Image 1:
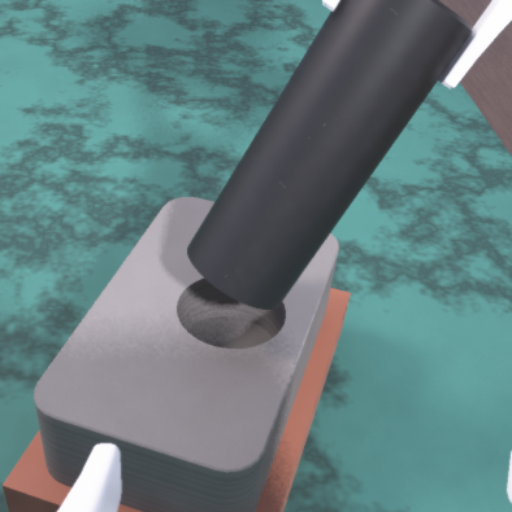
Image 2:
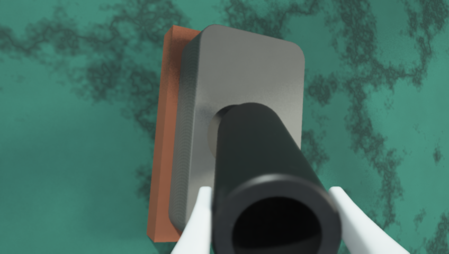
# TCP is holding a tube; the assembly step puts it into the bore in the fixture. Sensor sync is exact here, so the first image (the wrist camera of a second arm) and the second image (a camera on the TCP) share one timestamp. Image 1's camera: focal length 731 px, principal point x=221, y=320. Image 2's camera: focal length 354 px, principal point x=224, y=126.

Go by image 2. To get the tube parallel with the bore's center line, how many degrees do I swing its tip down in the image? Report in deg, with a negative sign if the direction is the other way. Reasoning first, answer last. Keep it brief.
Tip at x=250, y=135
50 mm back along its center line: x=260, y=171
If it were straight, that would be at x=311, y=129
The difference has a component of 37.3 px down in the image
At about 2.6 px/mm, that's 37.3 / 2.6 = 14.3 mm
Its rear end leans asin(14.3 / 50) = 17° that way, so its tip points up in the image
So: 17
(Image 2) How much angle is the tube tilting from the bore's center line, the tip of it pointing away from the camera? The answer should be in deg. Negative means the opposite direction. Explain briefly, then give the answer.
Tip at x=250, y=135
50 mm back along its center line: x=260, y=171
If it were straight, that would be at x=311, y=129
The difference has a component of 45.5 px towards the camera
At about 2.19 px/mm, that's 45.5 / 2.19 = 20.8 mm
Its rear end leans asin(20.8 / 50) = 25° that way, so its tip points away from the camera
So: 25
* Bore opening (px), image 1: x=231, y=309
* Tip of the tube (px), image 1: x=234, y=274
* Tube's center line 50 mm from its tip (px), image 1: x=323, y=139
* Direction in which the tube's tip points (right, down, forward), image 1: [-0.50, 0.76, 0.42]
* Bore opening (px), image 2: x=237, y=136
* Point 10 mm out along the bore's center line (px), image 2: x=245, y=136
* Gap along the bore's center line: 15.3 mm
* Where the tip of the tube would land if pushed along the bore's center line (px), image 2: x=237, y=136
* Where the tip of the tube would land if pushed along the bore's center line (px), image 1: x=231, y=310
